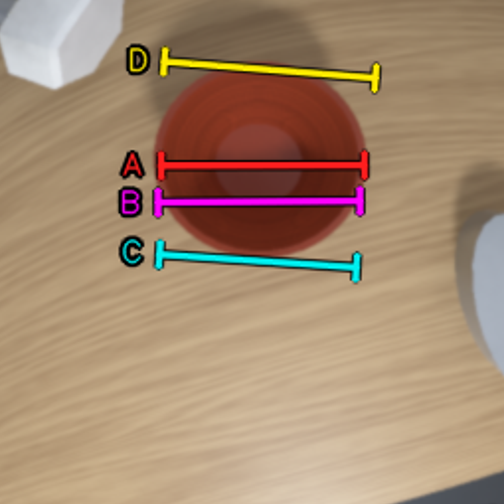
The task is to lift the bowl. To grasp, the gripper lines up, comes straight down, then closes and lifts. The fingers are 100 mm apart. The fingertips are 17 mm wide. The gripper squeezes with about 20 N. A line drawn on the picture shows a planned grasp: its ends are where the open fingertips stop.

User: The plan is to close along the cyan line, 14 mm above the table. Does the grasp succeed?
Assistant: No.
